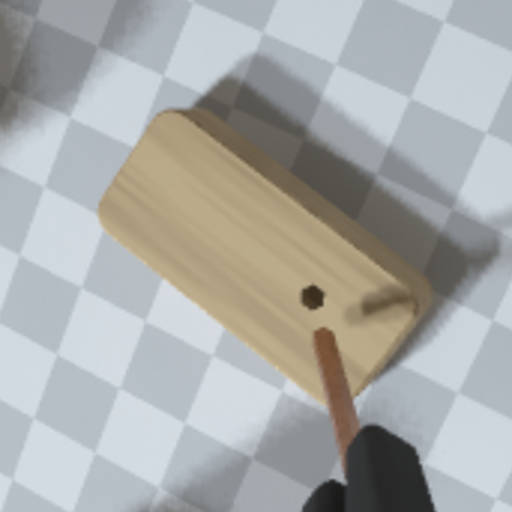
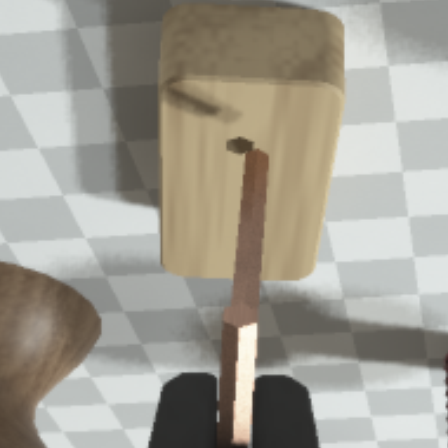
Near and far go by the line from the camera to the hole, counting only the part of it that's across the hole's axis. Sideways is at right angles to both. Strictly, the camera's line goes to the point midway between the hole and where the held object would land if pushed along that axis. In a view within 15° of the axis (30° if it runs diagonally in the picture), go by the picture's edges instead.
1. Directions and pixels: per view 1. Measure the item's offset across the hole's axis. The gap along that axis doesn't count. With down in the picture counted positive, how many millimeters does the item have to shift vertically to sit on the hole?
-5.8 mm
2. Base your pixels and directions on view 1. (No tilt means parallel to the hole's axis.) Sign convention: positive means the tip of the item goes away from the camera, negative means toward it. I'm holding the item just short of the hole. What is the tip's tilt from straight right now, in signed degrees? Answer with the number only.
12
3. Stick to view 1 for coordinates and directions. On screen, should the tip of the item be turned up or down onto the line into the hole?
down
